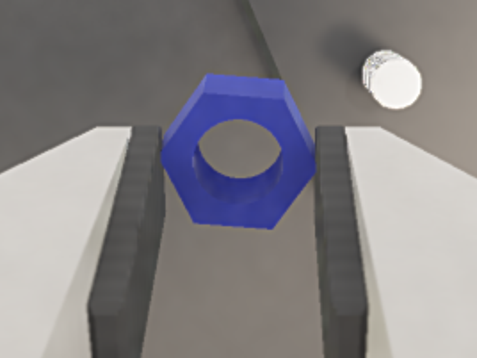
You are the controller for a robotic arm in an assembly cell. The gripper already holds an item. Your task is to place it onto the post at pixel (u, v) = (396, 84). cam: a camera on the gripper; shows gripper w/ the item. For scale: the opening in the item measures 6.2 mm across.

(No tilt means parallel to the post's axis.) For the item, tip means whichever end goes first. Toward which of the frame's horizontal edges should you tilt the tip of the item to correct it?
Toward the bottom edge

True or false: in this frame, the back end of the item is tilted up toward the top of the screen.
False

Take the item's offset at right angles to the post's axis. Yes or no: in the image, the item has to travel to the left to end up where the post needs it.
No

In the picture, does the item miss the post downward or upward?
It misses upward in the picture.
